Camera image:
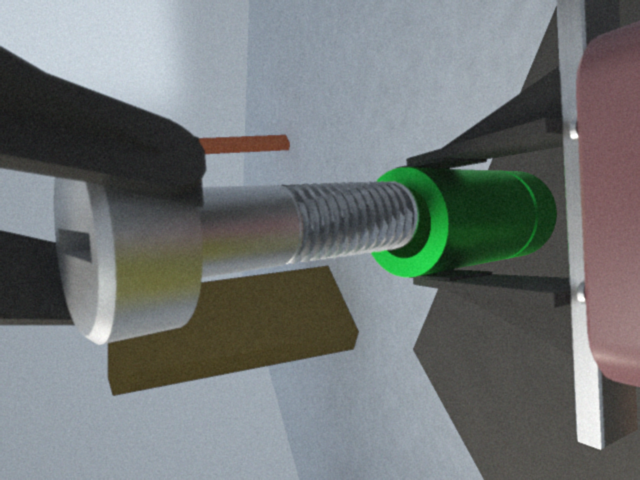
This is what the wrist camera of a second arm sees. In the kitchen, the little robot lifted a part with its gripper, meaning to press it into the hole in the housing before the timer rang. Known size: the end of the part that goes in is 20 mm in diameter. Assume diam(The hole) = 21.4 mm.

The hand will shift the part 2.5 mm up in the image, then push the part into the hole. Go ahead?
No. That move goes the wrong way. Move the part 2.5 mm down in the image. Then slide it straight in.
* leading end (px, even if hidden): [394, 214]
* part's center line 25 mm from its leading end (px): [328, 220]
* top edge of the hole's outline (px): [399, 186]
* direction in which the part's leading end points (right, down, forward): [0.78, -0.09, 0.62]
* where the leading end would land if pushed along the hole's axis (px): [400, 214]
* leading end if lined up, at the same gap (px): [395, 223]
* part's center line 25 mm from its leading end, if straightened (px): [330, 218]
